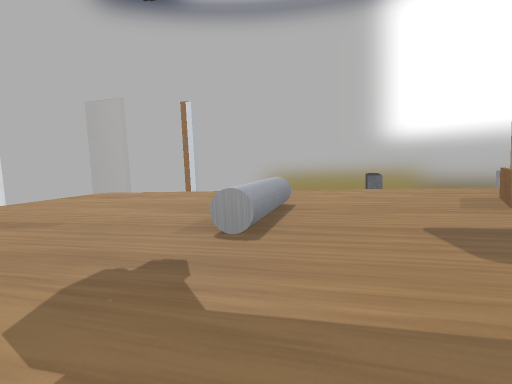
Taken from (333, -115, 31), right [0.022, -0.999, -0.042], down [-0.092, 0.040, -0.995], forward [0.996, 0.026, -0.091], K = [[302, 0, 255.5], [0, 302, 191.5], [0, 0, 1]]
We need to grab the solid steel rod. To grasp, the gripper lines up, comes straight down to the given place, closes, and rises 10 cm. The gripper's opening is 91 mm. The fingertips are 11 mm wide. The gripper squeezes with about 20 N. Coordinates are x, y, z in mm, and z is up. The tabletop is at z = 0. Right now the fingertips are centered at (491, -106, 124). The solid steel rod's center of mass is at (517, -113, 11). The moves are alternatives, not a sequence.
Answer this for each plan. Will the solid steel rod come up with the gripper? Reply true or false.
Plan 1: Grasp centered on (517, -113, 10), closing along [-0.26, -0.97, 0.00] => true
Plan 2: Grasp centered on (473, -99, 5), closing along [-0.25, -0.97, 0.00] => true
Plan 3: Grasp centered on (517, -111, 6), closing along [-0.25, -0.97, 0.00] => true
